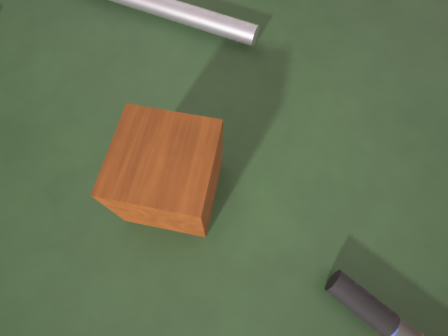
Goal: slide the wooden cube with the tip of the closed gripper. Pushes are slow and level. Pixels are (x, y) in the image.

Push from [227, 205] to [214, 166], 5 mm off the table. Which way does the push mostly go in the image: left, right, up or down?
up

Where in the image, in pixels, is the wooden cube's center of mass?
[169, 175]

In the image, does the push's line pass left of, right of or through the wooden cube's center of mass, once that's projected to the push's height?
Right of it

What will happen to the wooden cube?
It slides, and turns counterclockwise by about 20° (seen from above).
